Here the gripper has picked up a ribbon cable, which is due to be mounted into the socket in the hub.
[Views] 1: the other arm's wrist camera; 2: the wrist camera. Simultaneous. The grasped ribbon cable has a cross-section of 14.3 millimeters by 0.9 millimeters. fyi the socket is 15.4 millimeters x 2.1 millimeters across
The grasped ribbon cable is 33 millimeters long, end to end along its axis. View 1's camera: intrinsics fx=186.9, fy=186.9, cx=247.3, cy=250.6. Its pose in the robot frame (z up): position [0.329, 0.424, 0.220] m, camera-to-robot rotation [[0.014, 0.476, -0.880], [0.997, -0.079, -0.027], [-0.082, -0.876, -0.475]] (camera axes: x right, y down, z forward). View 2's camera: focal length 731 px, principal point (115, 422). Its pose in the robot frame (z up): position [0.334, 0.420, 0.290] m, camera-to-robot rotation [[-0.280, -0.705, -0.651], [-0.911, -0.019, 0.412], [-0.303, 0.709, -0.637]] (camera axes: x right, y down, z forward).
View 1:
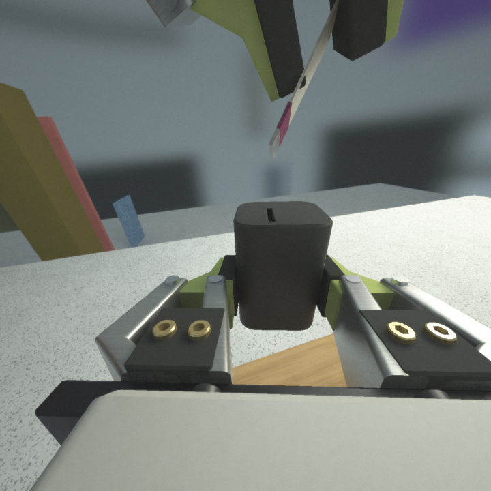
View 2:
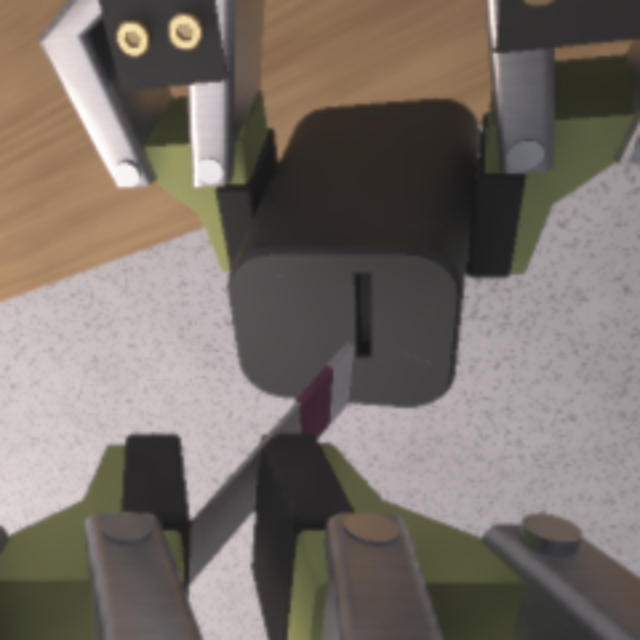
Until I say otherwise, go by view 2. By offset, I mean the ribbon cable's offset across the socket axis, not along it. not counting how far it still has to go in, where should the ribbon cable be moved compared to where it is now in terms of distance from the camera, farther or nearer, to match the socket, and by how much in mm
farther, 6.2 mm
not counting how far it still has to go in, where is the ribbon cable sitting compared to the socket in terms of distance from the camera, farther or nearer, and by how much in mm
nearer, 6.2 mm
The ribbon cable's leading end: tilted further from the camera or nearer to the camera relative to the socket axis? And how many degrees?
17.7° nearer
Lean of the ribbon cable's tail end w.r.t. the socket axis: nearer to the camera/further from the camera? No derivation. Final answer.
further
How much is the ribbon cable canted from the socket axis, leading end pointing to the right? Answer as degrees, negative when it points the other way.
24.2
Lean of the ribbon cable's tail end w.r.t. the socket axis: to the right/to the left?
left
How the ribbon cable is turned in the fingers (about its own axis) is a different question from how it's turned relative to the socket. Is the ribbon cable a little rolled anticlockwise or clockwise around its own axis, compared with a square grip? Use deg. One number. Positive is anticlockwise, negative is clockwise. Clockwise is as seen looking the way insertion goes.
14.4
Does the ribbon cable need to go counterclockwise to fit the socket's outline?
Yes
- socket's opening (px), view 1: (270, 214)
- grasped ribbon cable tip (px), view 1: (271, 153)
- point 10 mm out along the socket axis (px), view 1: (271, 185)
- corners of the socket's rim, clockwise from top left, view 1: (266, 208), (271, 208), (275, 221), (268, 221)
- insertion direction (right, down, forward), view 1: [0.03, 0.88, 0.48]
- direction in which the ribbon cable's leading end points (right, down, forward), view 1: [-0.44, 0.86, 0.27]
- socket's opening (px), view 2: (364, 317)
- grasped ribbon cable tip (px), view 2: (347, 375)
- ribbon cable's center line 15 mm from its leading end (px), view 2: (273, 460)
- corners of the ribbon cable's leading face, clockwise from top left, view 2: (347, 341), (354, 345), (348, 404), (342, 401)
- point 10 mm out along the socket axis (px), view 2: (353, 361)
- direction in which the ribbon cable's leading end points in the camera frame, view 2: [0.67, -0.71, 0.22]
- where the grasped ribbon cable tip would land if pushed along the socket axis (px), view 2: (369, 283)
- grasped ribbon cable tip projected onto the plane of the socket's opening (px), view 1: (269, 219)
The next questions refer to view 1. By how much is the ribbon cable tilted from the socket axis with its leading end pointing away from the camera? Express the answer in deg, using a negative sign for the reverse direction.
-14.9
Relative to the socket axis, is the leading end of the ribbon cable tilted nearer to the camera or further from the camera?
nearer
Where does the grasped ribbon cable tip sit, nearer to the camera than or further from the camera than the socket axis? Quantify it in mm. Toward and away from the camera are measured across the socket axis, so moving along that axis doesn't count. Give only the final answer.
6.2 mm nearer
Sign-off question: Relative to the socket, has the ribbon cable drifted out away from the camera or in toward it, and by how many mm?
In toward the camera, 6.2 mm
